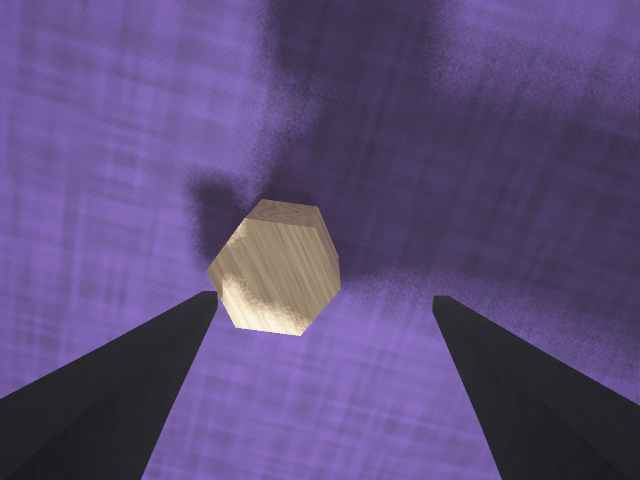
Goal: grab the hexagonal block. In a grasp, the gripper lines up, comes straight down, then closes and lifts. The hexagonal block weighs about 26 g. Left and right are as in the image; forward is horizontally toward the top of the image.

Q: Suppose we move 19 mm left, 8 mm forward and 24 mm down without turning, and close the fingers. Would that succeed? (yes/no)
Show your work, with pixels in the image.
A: Open fingertips: [183, 251] and [365, 254]
Their height above the table: 16 mm
Way in: clear.
The fingers overlap it by 18 mm from their tips.
Width at the pads: 43 mm
Once gripped, the pads press on it about 10° from head-on.
Weight: about 26 g
Center of mass: [279, 262], 4 mm horizontally from the middle of where it's gripped
The pads can hold that.
Answer: yes
